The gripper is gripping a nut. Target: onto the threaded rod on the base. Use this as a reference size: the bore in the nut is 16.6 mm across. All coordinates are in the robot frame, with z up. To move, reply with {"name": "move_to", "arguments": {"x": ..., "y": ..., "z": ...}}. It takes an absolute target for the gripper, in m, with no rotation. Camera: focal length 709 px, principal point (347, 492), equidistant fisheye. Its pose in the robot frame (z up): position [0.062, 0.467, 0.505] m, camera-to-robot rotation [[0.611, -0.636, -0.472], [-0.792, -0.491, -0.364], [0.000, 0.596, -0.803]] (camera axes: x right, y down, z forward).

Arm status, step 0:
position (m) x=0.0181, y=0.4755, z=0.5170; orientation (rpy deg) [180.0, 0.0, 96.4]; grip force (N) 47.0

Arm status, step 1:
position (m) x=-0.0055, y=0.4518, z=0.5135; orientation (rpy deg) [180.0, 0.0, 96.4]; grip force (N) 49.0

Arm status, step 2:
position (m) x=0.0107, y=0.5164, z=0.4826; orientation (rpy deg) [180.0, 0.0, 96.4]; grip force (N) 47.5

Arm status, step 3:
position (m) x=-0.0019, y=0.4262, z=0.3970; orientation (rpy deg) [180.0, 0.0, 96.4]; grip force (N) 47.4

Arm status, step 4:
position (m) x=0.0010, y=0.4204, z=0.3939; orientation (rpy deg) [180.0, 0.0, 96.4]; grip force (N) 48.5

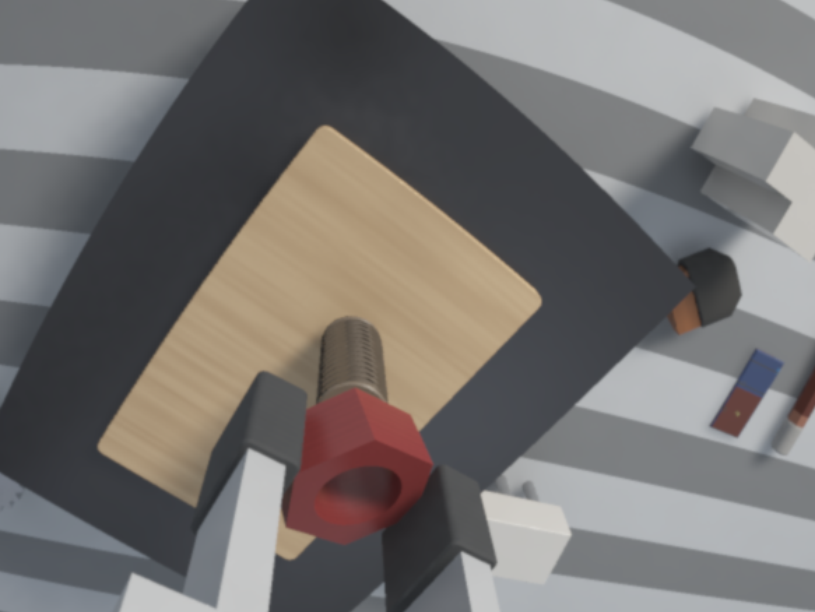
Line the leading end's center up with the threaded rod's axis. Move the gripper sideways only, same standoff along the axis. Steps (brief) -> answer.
Now at x=0.0010, y=0.4204, z=0.3939
Move by x=0.0005, y=-0.0025, z=0.0000
x: 0.0010 + 0.0005 = 0.0015
y: 0.4204 - 0.0025 = 0.4179
z: 0.3939 + 0.0000 = 0.3939
So: {"name": "move_to", "arguments": {"x": 0.0015, "y": 0.4179, "z": 0.3939}}
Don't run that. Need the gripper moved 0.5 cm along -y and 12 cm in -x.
{"name": "move_to", "arguments": {"x": -0.1190, "y": 0.4154, "z": 0.3939}}
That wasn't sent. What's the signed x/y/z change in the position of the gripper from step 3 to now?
x=0.0029, y=-0.0058, z=-0.0031
